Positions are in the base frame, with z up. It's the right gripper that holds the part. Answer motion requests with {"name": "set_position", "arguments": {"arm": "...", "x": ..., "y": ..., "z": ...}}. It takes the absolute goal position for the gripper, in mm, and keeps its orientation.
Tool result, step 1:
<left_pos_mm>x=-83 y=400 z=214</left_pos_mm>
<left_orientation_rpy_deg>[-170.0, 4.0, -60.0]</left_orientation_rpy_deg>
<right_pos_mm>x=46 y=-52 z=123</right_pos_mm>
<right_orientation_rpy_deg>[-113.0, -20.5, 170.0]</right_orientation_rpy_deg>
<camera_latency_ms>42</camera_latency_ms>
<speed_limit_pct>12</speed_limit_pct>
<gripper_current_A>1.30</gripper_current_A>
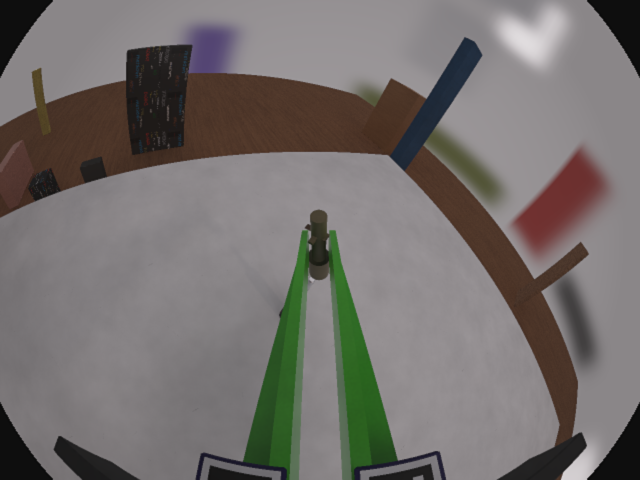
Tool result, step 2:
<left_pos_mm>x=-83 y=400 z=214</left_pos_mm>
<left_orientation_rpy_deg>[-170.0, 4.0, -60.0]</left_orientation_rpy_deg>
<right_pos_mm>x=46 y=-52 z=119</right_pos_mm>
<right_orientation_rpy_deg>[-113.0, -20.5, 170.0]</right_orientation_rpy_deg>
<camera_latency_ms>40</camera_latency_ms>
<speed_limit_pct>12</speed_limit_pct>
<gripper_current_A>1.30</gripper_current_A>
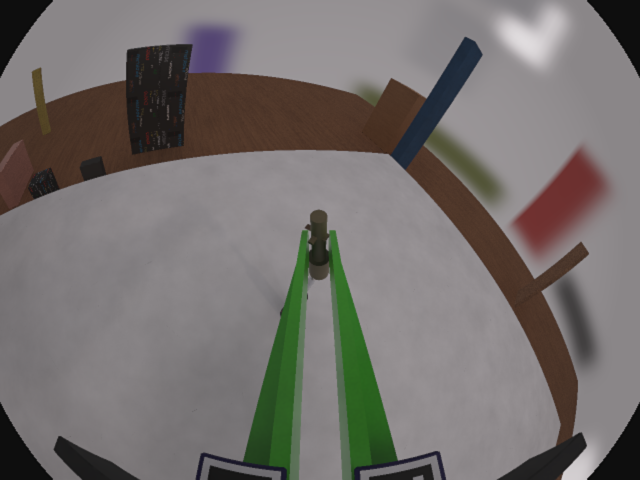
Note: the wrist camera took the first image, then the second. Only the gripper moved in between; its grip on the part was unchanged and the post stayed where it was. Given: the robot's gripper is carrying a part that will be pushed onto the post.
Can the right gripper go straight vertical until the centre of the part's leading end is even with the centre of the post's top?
{"name": "set_position", "arguments": {"arm": "right", "x": 46, "y": -52, "z": 107}}

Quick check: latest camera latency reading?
40 ms

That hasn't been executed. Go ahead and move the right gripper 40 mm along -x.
{"name": "set_position", "arguments": {"arm": "right", "x": 6, "y": -52, "z": 119}}
